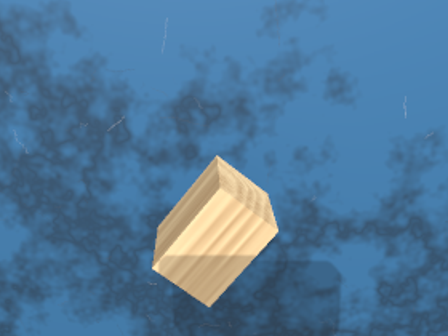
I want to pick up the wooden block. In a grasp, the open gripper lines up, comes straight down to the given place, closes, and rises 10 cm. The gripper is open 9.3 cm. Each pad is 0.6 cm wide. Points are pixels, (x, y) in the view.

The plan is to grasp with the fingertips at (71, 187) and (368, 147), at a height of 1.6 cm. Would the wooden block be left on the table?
Yes.
